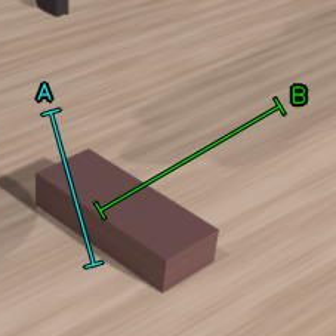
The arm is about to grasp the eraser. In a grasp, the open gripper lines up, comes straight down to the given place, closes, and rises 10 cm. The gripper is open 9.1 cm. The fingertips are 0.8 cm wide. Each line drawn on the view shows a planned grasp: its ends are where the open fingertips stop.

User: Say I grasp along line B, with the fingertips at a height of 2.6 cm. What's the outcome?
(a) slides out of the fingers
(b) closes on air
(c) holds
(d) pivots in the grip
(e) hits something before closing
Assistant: b
